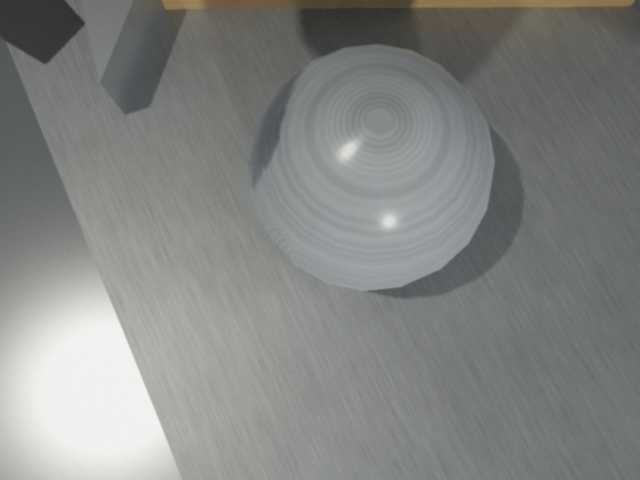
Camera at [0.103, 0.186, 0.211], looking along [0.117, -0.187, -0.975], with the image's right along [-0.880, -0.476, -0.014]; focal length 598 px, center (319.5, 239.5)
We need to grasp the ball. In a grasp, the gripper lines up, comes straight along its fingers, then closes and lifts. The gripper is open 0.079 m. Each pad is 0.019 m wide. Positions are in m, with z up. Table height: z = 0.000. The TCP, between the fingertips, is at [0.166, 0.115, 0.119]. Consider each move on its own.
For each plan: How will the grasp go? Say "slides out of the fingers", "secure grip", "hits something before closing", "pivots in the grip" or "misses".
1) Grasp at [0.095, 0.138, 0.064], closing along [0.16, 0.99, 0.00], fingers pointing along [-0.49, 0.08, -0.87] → slides out of the fingers
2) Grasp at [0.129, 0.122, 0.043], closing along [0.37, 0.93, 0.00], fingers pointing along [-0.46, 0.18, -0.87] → secure grip
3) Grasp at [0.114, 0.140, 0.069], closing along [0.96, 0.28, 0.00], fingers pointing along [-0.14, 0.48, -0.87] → slides out of the fingers
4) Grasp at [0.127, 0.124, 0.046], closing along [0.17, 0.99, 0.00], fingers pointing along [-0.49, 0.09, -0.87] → secure grip
